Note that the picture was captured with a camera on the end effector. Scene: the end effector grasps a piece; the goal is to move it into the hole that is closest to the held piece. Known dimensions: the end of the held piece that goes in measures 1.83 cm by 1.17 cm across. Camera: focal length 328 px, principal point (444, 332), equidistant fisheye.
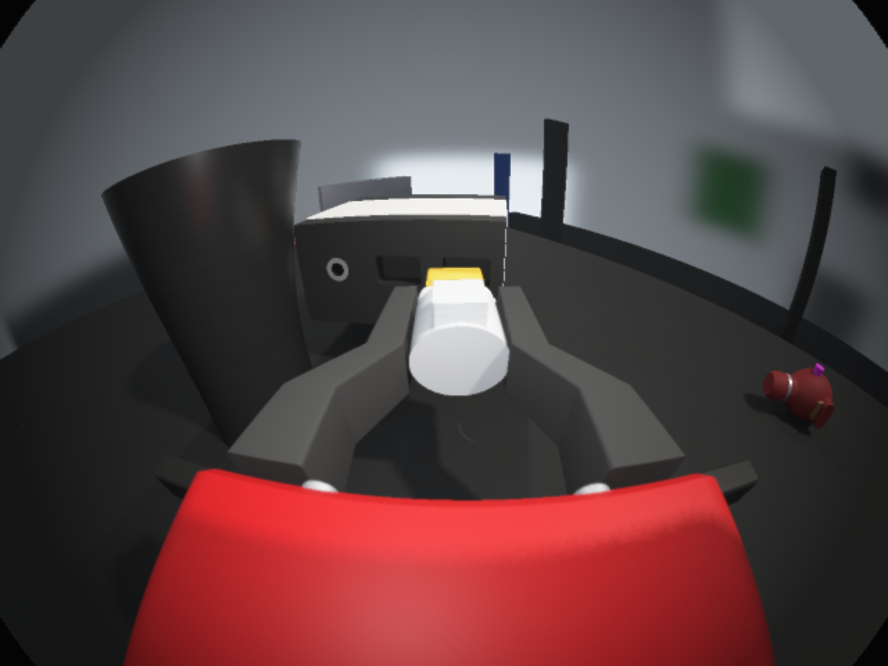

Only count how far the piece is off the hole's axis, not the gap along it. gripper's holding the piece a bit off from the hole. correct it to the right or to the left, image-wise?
to the right

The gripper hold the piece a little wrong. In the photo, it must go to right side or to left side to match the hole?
Right side

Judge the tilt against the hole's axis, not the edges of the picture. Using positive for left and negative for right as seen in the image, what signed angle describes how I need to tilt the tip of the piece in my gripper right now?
-10°

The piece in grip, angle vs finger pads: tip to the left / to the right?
Left
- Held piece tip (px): (454, 282)
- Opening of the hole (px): (466, 272)
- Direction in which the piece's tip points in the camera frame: [0.00, -0.54, 0.84]
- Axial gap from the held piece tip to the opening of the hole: 14 mm
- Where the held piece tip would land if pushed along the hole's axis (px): (459, 269)
